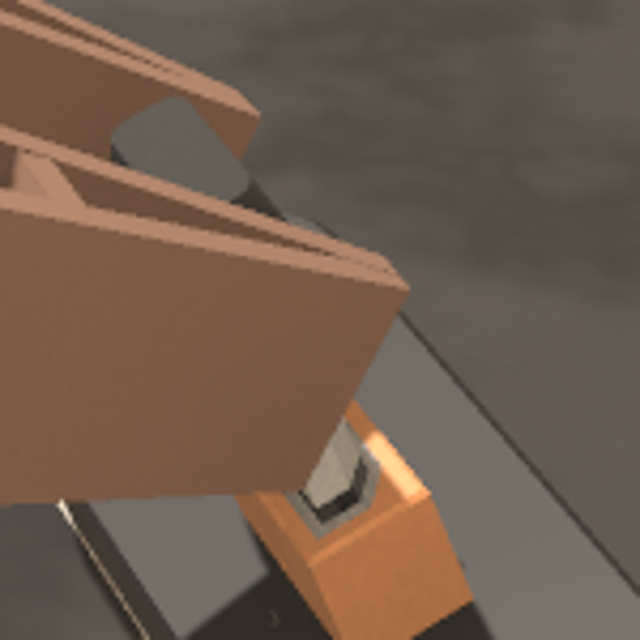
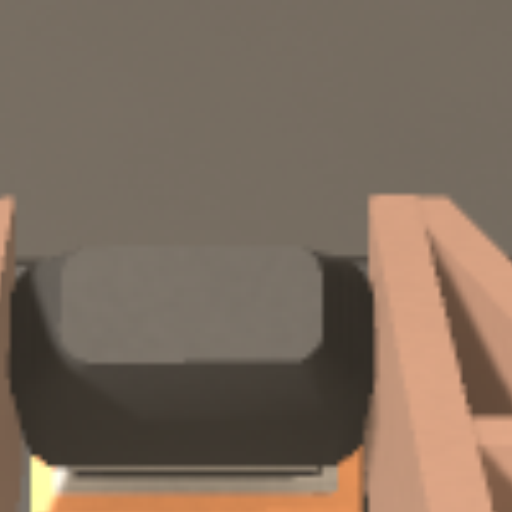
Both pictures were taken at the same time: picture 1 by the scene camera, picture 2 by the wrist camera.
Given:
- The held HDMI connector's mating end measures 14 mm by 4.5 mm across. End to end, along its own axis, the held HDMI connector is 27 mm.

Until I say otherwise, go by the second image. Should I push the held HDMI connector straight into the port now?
Yes. It's lined up and straight, so slide it straight in.
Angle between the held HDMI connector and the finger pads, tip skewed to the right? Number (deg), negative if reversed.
0
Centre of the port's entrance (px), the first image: [307, 446]
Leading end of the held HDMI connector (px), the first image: [300, 435]
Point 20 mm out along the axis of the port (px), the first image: [218, 243]
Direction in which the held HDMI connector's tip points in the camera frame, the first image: [0.32, 0.79, 0.53]
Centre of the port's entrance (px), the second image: [195, 436]
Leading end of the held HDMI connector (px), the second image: [194, 433]
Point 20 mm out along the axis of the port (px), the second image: [194, 344]
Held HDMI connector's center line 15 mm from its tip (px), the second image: [192, 366]
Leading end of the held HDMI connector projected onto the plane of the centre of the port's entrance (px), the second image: [194, 438]
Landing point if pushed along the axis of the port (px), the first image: [305, 446]
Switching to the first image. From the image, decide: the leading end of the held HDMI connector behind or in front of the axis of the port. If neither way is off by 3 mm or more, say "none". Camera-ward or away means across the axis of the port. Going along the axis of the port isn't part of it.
none
